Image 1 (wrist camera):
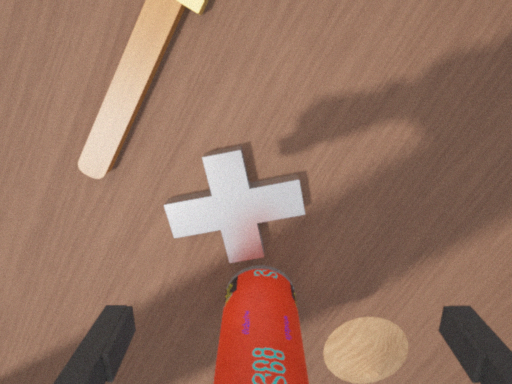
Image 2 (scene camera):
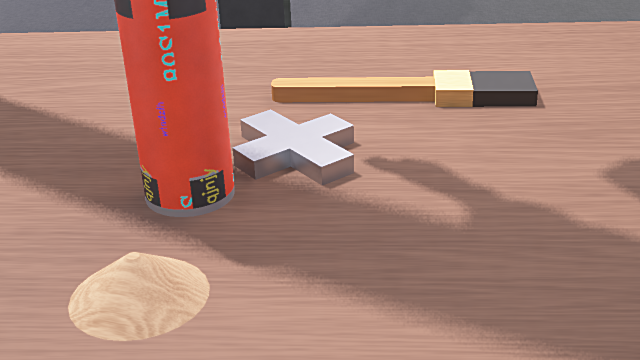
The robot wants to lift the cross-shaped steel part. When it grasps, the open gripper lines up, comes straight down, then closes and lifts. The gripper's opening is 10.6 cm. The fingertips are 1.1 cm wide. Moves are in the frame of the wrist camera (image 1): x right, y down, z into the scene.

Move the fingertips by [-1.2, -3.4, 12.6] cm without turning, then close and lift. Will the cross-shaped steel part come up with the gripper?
No

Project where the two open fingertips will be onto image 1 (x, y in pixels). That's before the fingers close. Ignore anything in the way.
[177, 206] and [331, 206]

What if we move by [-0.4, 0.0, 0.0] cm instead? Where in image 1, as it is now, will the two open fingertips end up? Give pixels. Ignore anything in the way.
[124, 317] and [430, 318]

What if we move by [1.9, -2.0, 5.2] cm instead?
[208, 239] and [426, 239]

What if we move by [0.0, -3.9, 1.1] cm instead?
[144, 203] and [425, 203]

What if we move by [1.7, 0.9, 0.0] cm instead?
[184, 343] and [490, 343]

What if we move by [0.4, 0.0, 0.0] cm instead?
[145, 318] and [451, 319]

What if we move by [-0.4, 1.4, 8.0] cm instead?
[174, 294] and [363, 294]

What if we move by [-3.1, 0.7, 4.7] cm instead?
[102, 299] and [325, 299]
